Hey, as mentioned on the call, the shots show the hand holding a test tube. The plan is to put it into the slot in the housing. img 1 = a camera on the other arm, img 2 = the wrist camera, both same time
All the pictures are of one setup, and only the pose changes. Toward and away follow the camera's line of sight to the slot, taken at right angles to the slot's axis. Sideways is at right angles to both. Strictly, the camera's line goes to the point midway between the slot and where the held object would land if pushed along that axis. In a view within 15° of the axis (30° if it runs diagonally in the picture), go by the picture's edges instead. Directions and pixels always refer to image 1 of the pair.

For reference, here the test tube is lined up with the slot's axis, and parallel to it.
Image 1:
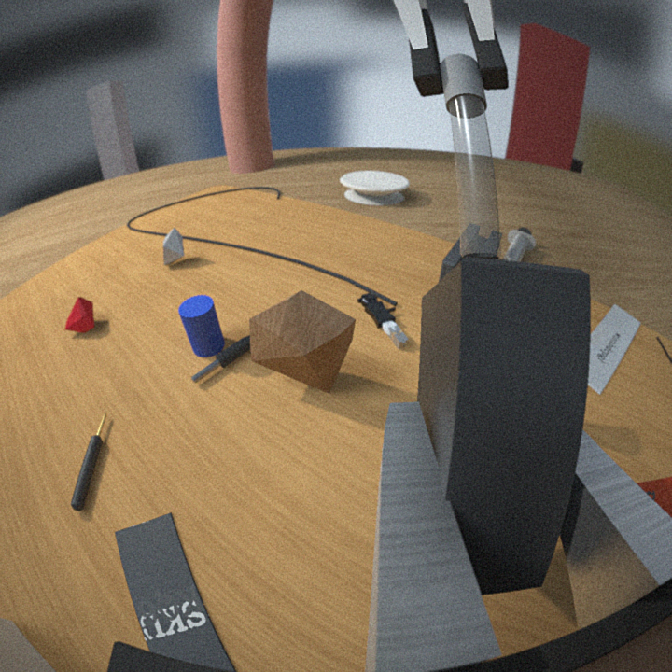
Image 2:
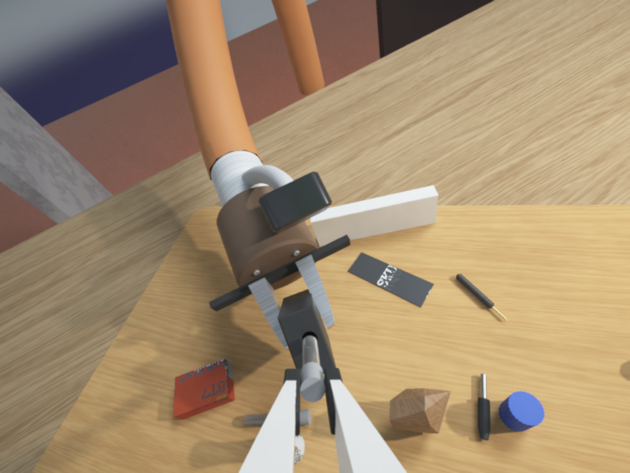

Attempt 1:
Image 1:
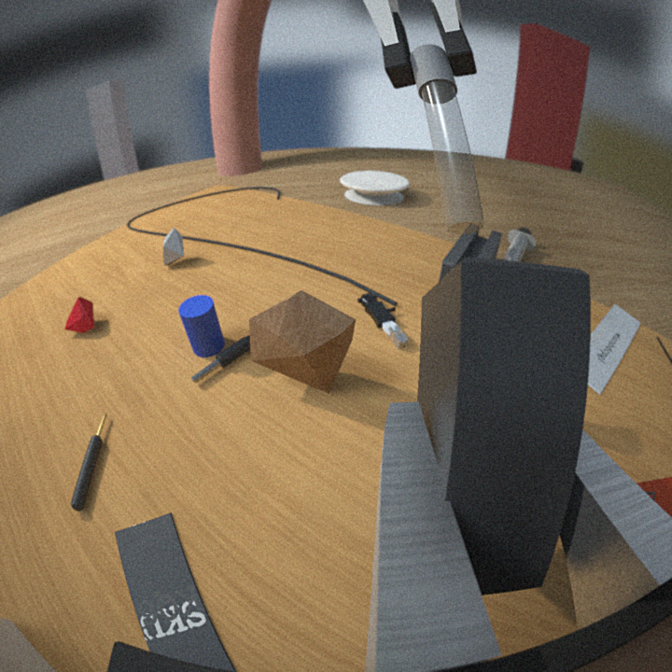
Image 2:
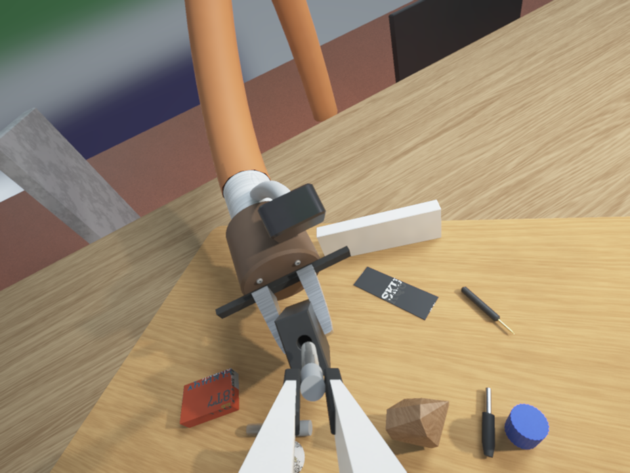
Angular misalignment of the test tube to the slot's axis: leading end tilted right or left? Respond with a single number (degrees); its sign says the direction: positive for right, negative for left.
+5
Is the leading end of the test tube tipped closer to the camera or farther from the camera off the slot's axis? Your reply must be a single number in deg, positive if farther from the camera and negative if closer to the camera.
0
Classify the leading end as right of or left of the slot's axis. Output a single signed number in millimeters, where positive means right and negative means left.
-3.2
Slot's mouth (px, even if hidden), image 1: (481, 280)
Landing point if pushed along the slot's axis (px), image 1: (466, 280)
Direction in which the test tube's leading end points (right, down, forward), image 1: [0.04, 1.00, -0.05]

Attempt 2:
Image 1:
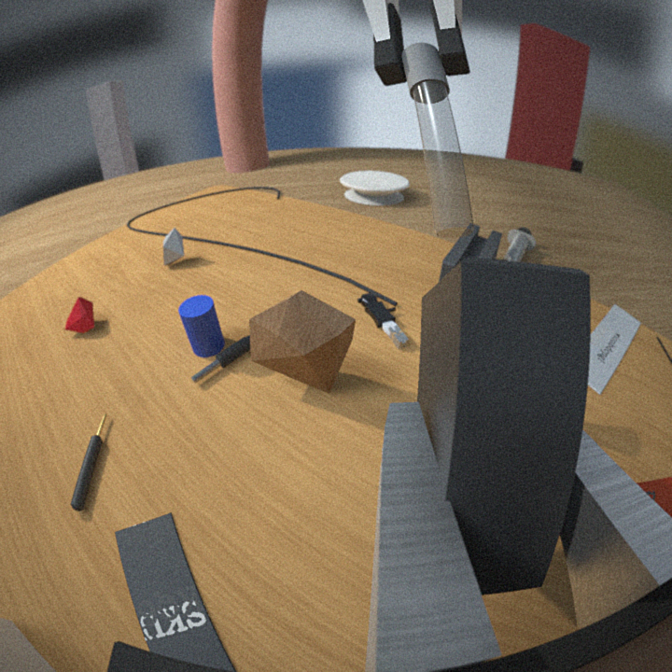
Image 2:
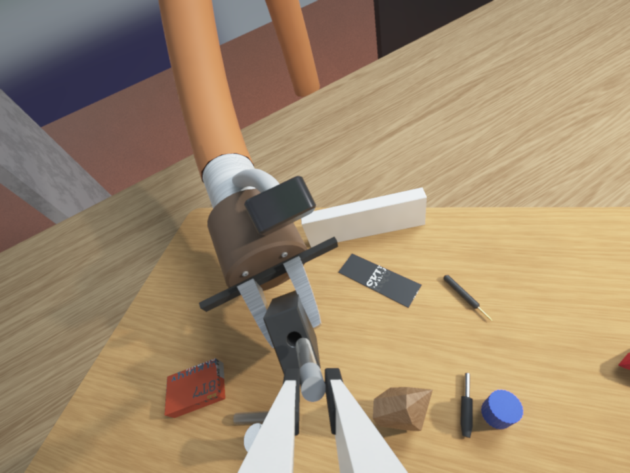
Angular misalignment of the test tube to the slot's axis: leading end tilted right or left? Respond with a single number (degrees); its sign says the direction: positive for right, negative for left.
+5
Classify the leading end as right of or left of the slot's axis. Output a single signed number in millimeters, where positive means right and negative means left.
-5.6
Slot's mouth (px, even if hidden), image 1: (481, 280)
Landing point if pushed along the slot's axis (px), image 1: (455, 280)
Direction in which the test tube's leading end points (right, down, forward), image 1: [0.04, 1.00, -0.02]

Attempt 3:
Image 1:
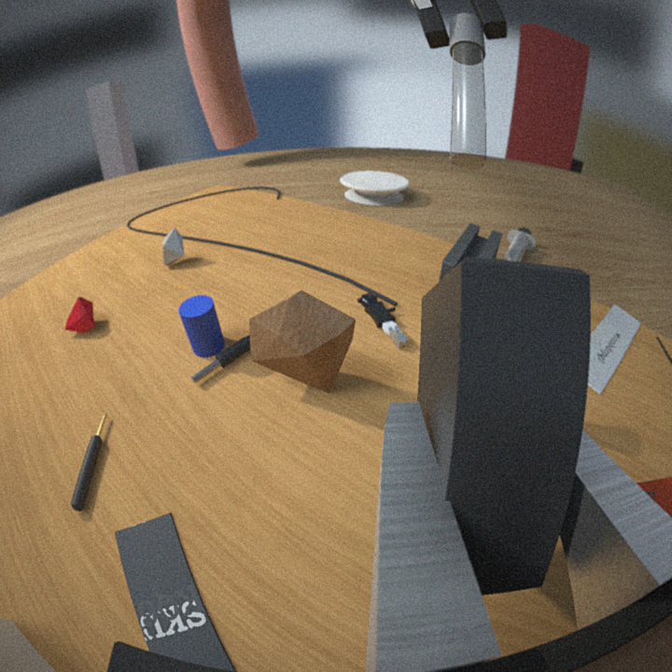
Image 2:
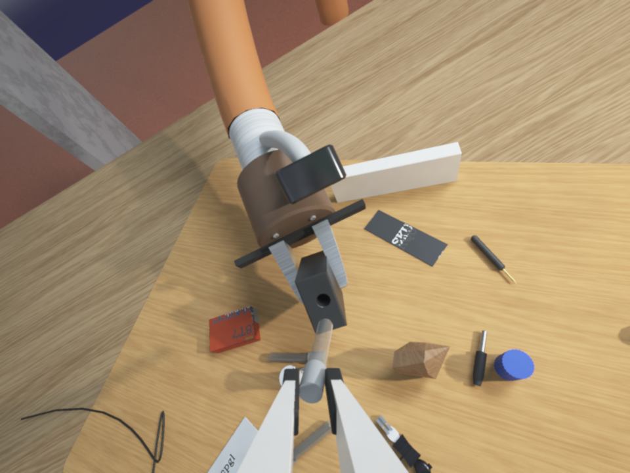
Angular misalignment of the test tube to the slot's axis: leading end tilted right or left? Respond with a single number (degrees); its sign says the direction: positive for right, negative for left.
-7
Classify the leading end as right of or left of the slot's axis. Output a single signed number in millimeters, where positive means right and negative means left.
-1.5
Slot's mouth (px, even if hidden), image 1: (481, 280)
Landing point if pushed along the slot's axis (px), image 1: (474, 282)
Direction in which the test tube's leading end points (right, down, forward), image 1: [-0.16, 0.99, 0.01]

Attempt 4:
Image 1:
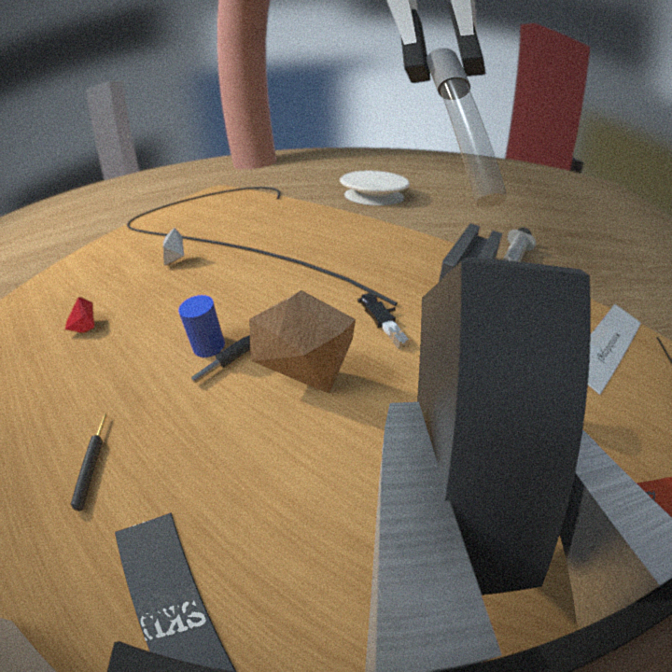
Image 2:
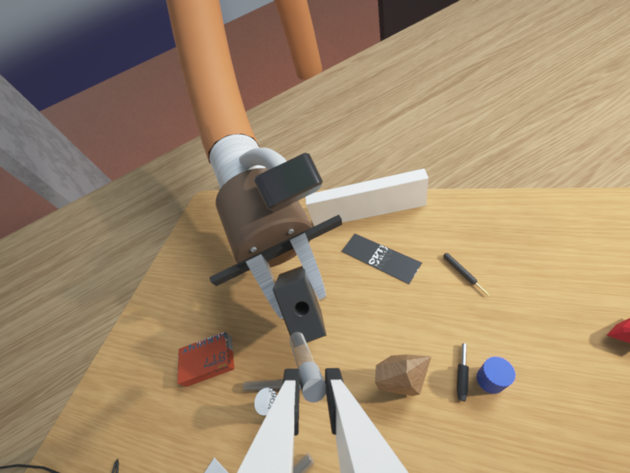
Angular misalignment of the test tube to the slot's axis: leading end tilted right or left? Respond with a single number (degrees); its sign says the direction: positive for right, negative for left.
+9
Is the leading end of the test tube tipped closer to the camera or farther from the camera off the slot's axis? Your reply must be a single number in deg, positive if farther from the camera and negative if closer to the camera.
-1
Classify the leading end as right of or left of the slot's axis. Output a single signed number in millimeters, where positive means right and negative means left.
+3.3
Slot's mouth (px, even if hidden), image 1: (481, 280)
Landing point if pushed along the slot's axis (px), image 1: (495, 289)
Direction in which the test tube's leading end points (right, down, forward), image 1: [0.09, 0.99, -0.10]
